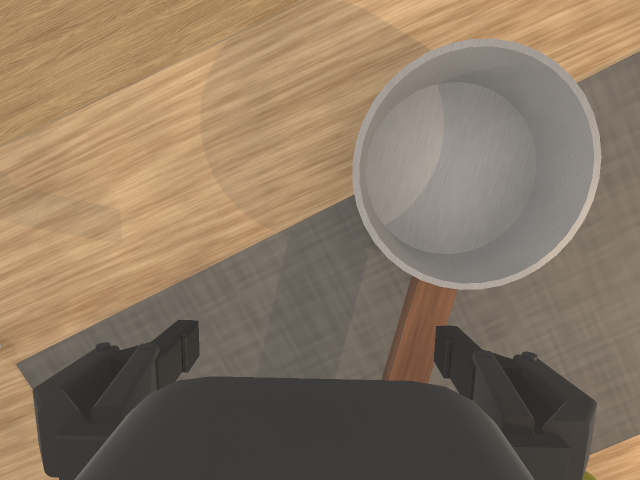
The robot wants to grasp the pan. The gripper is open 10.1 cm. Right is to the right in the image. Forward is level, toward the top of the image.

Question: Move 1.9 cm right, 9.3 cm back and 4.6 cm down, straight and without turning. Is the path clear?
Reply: Yes.

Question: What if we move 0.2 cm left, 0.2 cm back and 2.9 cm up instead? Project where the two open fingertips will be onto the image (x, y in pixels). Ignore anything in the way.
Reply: (167, 378) and (451, 385)

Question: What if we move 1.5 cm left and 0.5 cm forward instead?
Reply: (163, 327) and (398, 332)

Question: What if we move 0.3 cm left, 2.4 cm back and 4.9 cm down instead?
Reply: (224, 342) and (403, 346)
